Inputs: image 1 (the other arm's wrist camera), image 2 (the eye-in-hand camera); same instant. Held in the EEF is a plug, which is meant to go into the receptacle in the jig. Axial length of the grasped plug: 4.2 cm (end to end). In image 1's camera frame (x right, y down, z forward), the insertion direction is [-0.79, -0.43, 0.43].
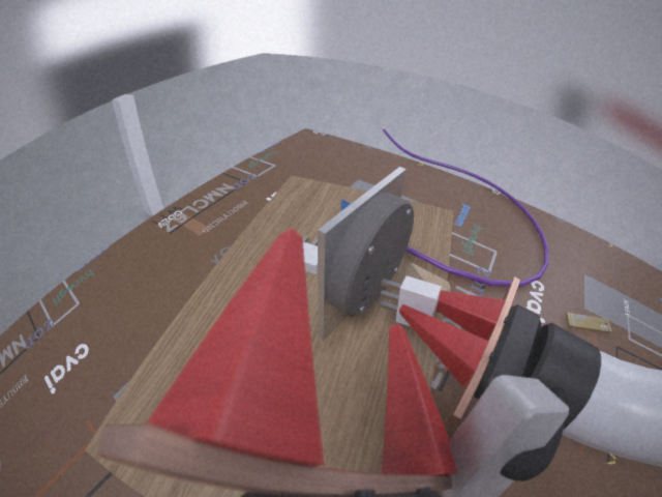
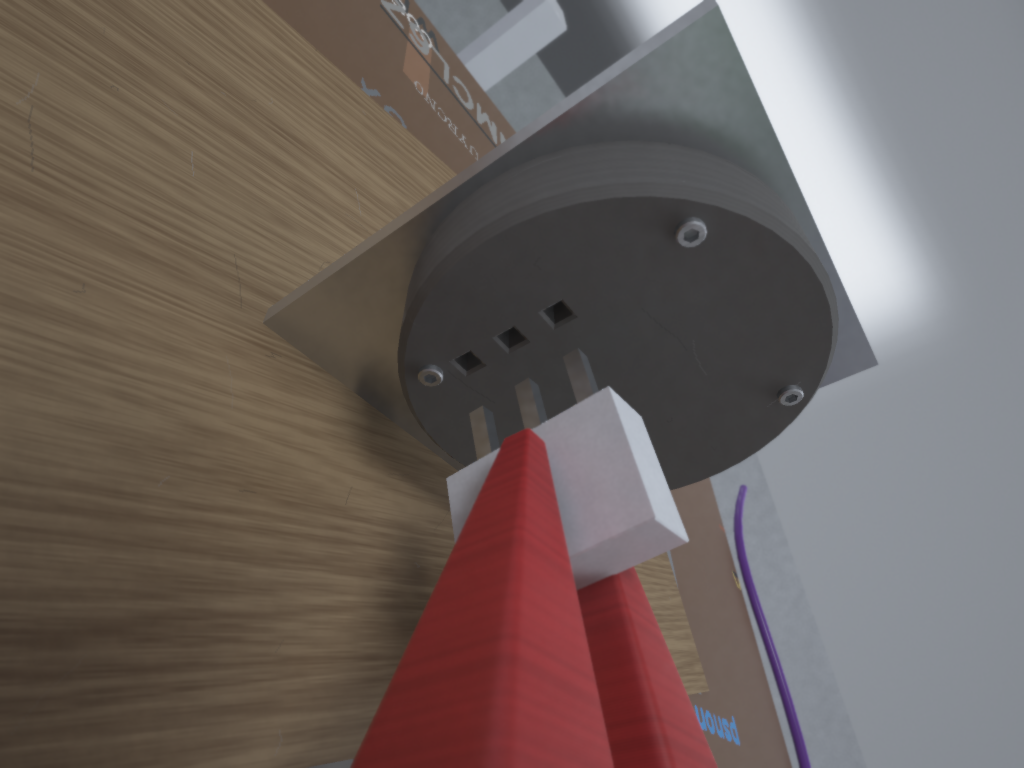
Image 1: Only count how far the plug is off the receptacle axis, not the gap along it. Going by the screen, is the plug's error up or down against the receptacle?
The error is up on the screen.
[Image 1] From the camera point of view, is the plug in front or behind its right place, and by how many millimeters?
Behind, 1.6 mm
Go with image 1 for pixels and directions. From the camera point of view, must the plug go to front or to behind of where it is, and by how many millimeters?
To front, 1.6 mm
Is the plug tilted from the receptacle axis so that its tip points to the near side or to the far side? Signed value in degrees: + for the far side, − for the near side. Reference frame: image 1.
-1
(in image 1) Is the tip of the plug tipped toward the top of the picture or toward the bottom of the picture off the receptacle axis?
Down
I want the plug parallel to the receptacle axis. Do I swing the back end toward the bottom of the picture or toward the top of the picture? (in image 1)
Down
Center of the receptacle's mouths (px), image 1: (365, 290)
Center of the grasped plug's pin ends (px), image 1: (381, 293)
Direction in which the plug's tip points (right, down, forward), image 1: [-0.88, -0.26, 0.40]
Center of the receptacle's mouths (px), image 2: (511, 340)
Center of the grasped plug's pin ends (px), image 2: (526, 385)
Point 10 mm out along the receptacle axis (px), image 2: (511, 372)
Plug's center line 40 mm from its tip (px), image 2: (571, 566)
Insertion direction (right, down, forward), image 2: [0.00, -0.72, 0.69]
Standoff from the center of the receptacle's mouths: 11.2 mm
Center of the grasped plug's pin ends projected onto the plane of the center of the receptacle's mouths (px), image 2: (525, 348)
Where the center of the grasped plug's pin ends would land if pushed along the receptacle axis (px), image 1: (368, 286)
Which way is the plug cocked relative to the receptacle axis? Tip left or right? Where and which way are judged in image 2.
Left
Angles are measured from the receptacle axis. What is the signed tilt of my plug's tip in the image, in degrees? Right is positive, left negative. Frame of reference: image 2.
-10°
